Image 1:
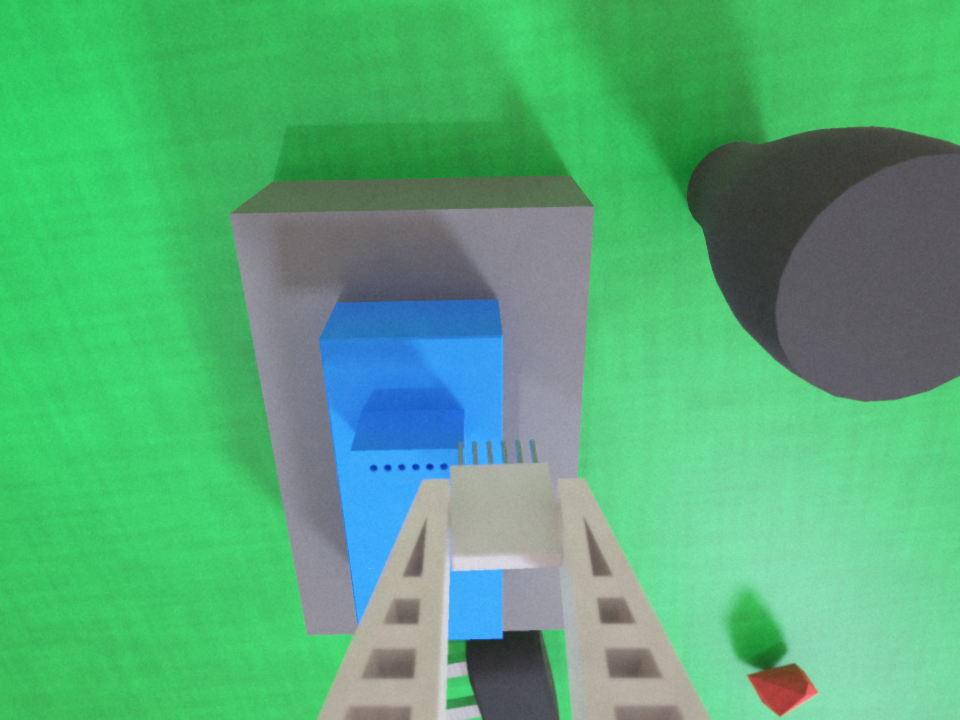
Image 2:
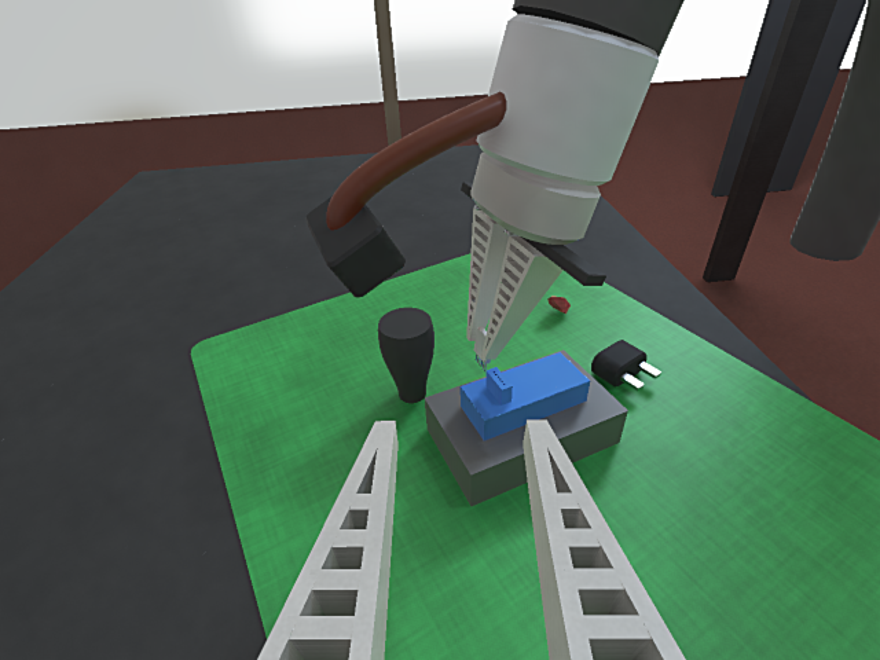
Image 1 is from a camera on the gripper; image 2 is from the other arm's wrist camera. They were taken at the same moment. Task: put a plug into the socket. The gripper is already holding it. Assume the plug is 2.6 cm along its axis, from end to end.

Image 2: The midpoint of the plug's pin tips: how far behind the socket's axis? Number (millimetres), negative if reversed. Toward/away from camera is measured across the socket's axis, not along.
11.2
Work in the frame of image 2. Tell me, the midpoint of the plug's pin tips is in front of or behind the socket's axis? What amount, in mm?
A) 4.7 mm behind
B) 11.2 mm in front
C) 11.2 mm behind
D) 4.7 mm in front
C
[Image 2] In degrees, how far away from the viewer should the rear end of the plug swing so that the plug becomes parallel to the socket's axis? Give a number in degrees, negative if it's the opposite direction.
-5.5
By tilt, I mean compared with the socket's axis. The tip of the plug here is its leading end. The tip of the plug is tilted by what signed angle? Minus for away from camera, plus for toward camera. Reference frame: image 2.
+5.5°
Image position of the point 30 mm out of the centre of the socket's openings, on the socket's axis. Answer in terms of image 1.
(391, 594)
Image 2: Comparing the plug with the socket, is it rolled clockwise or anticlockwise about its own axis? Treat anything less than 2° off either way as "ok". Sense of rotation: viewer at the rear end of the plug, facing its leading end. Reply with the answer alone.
ok
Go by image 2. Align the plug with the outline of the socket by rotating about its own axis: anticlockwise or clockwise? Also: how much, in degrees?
0.4° anticlockwise
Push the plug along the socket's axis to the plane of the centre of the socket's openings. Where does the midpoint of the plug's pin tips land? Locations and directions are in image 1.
(496, 441)
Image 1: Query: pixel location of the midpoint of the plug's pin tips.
(496, 442)
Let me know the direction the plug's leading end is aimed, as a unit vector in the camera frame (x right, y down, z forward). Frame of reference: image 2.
[-0.09, 0.85, 0.53]
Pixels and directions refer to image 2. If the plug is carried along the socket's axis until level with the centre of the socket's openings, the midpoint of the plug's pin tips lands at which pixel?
(480, 366)
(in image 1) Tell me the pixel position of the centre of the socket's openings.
(408, 467)
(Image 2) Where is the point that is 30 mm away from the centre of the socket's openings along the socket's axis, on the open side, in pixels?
(500, 341)
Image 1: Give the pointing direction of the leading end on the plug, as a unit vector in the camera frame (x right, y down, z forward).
[-0.04, -0.57, 0.82]
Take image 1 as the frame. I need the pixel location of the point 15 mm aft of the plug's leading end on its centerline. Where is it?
(502, 506)
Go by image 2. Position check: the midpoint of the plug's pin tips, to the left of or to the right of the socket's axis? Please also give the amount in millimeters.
12.4 mm left
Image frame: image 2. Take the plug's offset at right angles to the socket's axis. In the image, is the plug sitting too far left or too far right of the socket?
Left
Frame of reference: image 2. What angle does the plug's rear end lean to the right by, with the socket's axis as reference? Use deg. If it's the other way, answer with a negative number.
7.0
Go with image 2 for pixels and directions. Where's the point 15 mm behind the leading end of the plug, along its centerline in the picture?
(483, 346)
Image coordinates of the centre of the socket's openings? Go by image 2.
(499, 378)
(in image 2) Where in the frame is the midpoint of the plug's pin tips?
(480, 365)
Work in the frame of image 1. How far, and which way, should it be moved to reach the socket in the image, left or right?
15.5 mm left
